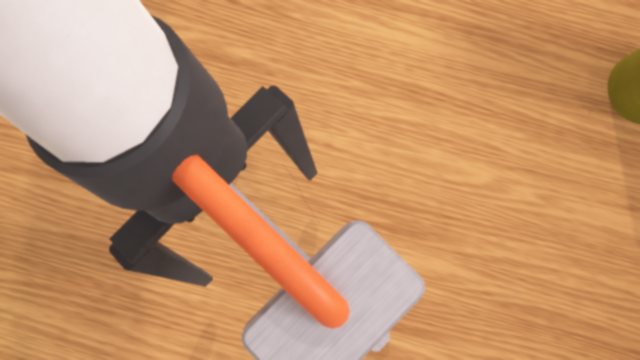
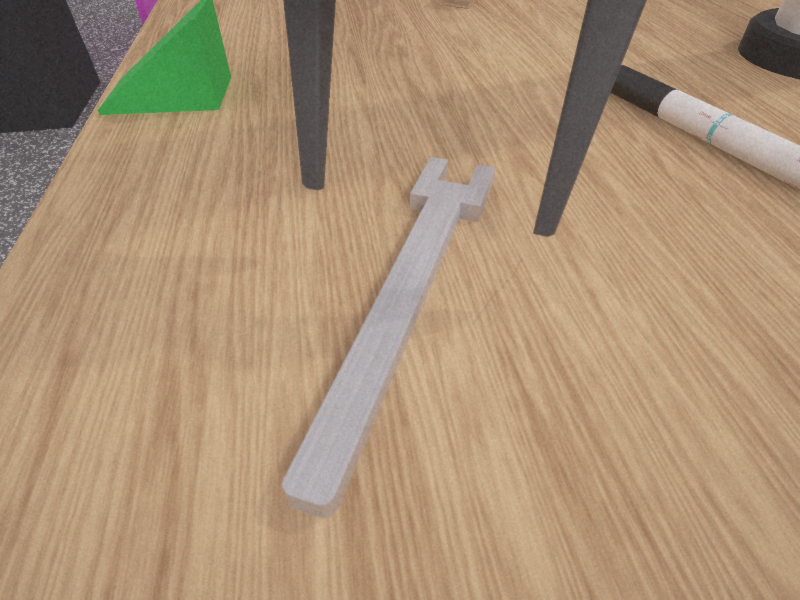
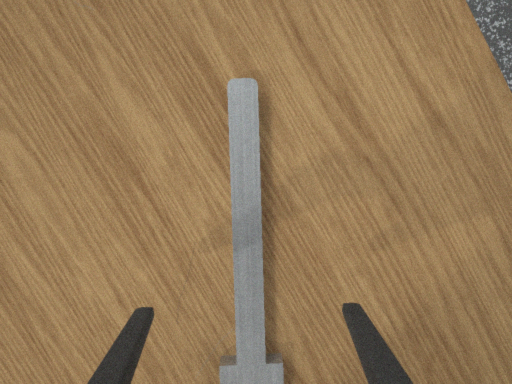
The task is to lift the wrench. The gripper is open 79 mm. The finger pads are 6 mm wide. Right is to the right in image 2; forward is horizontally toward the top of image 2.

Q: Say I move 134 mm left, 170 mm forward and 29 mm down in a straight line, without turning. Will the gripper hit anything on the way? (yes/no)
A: yes
